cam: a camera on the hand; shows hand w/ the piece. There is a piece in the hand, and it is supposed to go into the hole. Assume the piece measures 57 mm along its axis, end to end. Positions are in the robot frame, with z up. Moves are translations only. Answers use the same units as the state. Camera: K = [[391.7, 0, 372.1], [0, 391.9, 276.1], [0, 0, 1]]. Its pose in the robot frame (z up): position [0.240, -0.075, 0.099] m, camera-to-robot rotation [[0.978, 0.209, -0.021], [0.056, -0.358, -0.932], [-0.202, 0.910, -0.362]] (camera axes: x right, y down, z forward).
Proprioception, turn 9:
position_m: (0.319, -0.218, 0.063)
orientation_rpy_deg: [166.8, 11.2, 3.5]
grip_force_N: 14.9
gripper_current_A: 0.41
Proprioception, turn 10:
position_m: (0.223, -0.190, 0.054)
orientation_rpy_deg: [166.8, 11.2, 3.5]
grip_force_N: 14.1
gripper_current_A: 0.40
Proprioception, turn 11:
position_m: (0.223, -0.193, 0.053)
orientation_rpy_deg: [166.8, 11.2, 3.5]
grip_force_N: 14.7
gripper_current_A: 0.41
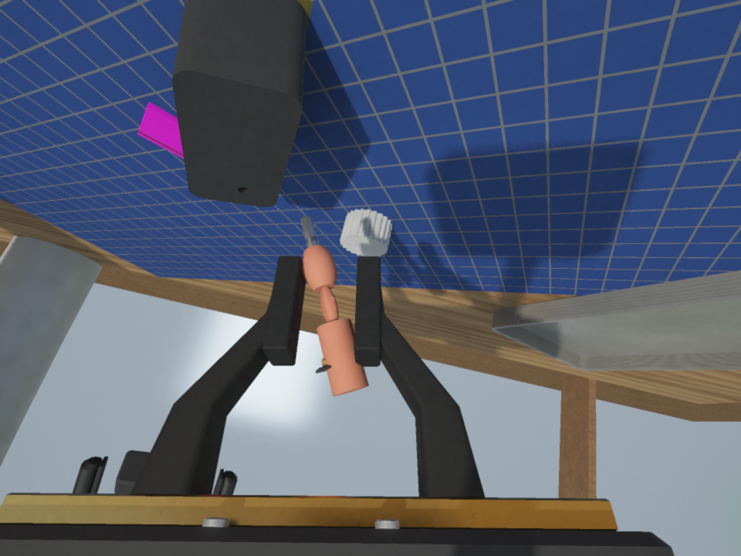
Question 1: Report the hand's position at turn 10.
(0.223, -0.190, 0.054)
